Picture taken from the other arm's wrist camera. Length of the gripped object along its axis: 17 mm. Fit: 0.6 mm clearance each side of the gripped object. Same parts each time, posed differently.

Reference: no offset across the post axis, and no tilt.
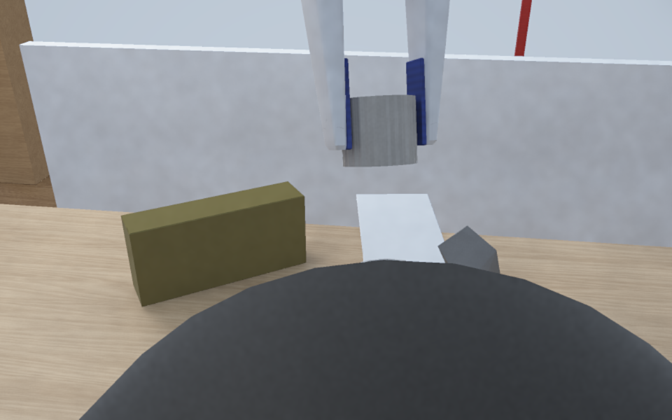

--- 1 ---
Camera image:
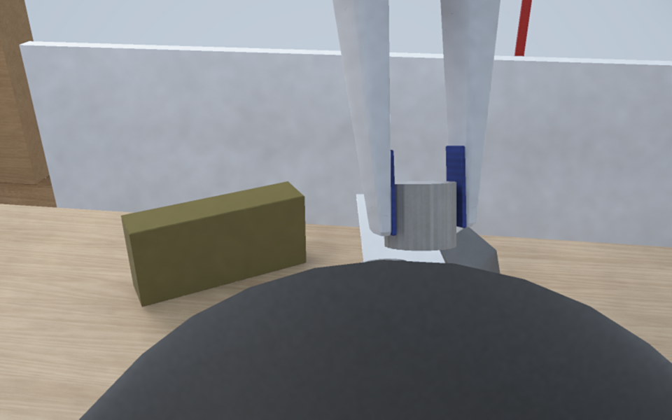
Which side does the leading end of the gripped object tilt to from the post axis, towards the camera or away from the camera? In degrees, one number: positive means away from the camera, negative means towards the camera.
-2.3
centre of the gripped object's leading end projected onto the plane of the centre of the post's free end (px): [420, 259]

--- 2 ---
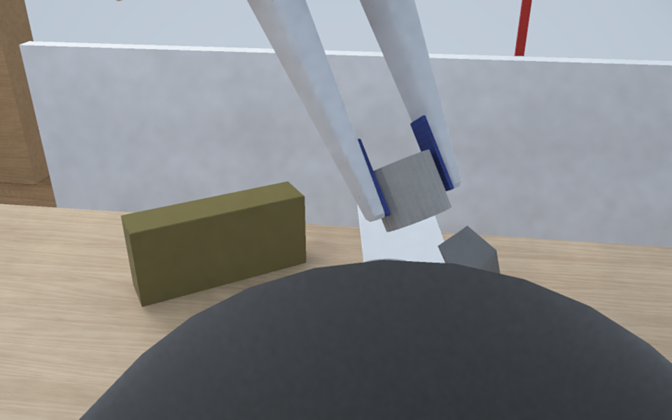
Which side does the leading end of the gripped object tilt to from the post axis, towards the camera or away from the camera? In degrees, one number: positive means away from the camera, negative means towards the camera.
-5.0
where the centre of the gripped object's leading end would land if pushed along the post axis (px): [420, 254]

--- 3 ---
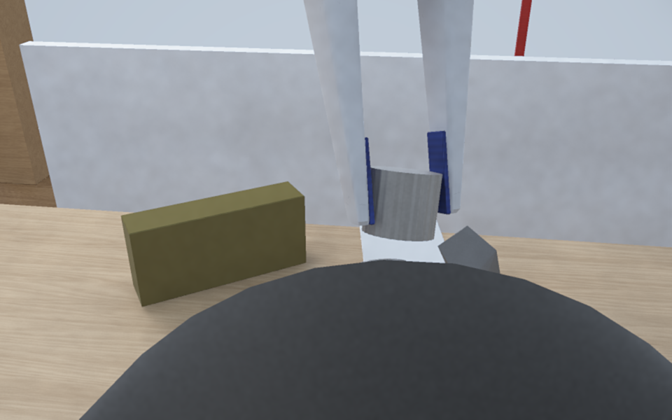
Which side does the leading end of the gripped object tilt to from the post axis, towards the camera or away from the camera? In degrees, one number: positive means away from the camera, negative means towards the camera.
0.3
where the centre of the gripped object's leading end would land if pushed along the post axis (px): [398, 261]

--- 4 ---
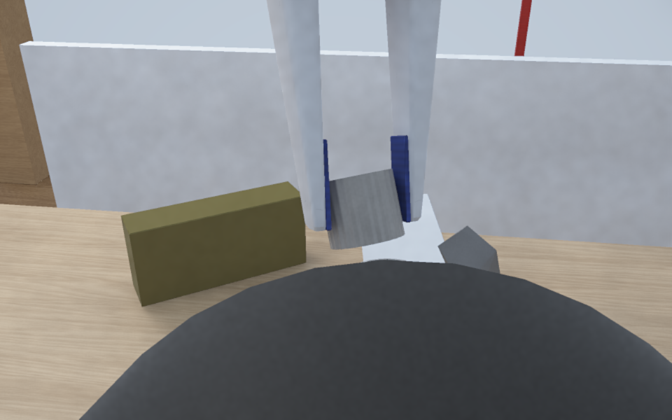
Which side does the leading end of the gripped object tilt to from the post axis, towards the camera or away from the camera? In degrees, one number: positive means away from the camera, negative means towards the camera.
-3.9
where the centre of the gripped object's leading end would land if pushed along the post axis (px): [368, 268]

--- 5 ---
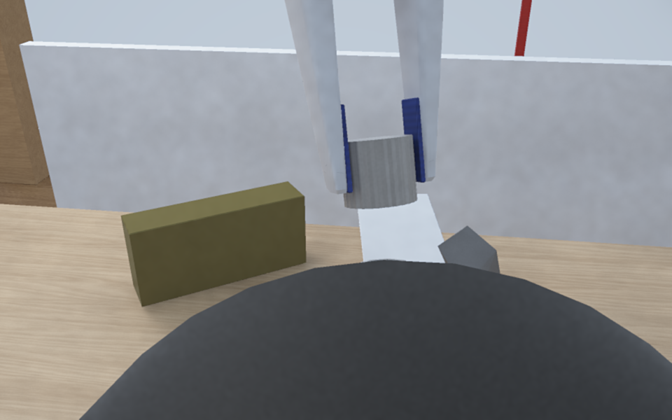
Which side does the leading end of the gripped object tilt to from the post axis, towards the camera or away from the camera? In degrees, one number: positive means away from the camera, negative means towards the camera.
1.7
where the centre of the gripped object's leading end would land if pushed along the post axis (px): [383, 262]

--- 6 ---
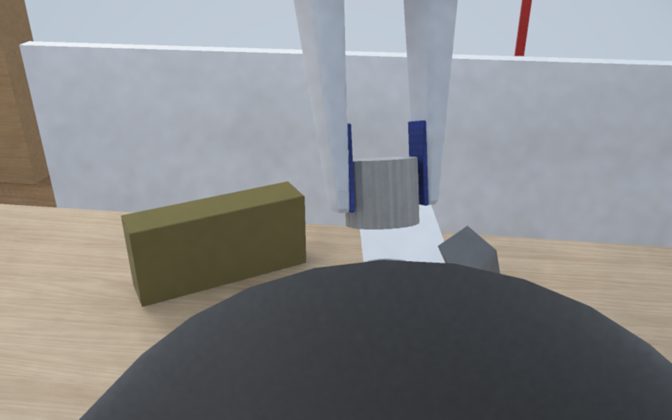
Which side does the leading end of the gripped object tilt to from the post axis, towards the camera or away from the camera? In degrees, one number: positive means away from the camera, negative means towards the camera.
0.0
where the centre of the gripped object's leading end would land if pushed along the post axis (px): [384, 263]

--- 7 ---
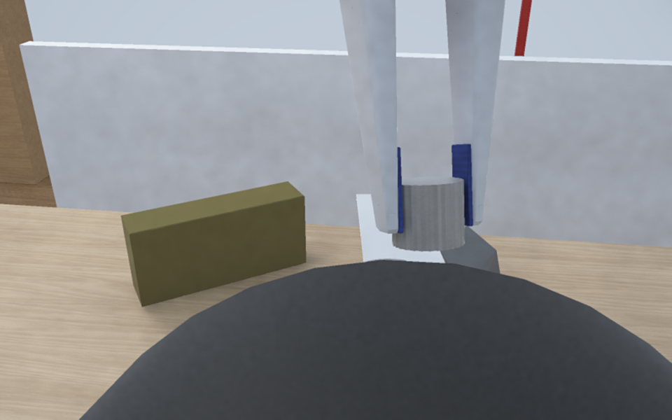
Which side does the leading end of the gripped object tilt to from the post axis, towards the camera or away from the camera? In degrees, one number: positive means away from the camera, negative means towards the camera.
2.0
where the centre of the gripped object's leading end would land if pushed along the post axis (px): [428, 258]
